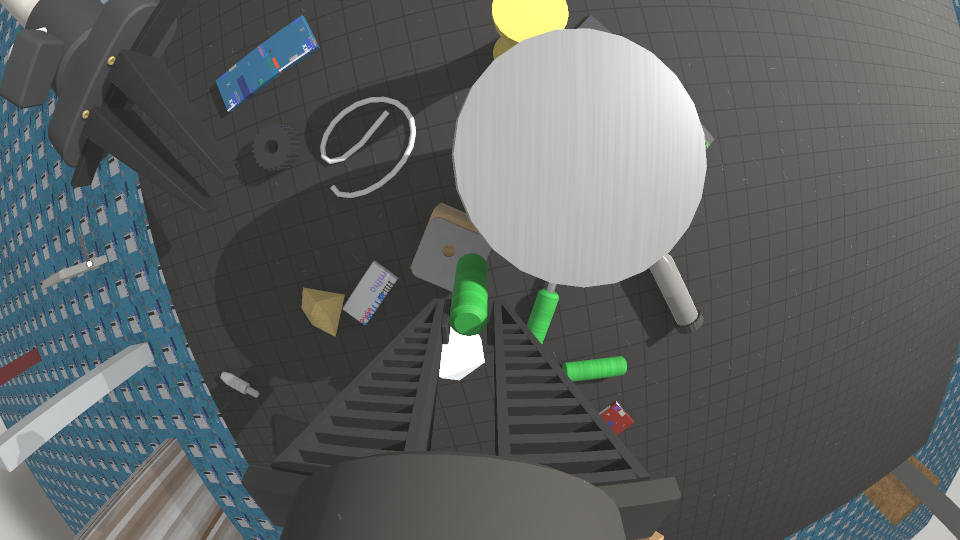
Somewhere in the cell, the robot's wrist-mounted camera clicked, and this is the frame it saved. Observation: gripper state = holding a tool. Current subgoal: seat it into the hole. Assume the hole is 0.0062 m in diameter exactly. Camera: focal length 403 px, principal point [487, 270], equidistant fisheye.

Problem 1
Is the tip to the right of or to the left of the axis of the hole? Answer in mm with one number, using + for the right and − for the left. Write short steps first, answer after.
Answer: Tip at [473, 246], hole at [448, 251]
Gap along the axis ≈ 3.7 mm
Pushed straight in, it lands at [473, 245]
Its miss has a component of 24.9 px to the right
Scale that way ≈ 2.01 px/mm
Offset = 24.9 / 2.01 = 12.4 mm
So: 12.4
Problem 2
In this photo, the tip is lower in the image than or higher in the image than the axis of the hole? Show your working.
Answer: Tip at [473, 246], hole at [448, 251]
Gap along the axis ≈ 3.7 mm
Pushed straight in, it lands at [473, 245]
Its miss has a component of 5.7 px toward the top of the picture
Scale that way ≈ 1.97 px/mm
Offset = 5.7 / 1.97 = 2.9 mm
So: higher
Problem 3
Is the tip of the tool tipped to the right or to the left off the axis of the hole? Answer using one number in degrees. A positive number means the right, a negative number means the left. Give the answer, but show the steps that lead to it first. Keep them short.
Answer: Tip at [473, 246]
50 mm back along its center line: [469, 303]
If it were straight, that would be at [469, 273]
The difference has a component of 0.9 px to the left
At about 2.69 px/mm, that's 0.9 / 2.69 = 0.3 mm
Its back end leans asin(0.3 / 50) = 0° that way
So: 0
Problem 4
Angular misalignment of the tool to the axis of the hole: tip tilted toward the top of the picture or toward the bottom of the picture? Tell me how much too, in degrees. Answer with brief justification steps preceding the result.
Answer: Tip at [473, 246]
50 mm back along its center line: [469, 303]
If it were straight, that would be at [469, 273]
The difference has a component of 30.3 px toward the bottom of the picture
At about 2.57 px/mm, that's 30.3 / 2.57 = 11.8 mm
Its back end leans asin(11.8 / 50) = 14° that way, so its tip points toward the top of the picture
So: up, 14°
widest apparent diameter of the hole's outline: 12 px
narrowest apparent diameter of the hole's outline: 12 px
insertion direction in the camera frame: [-0.01, -0.26, 0.97]
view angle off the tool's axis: 25°
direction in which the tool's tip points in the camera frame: [0.00, -0.48, 0.88]
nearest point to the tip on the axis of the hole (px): [448, 252]
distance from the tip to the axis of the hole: 12.7 mm
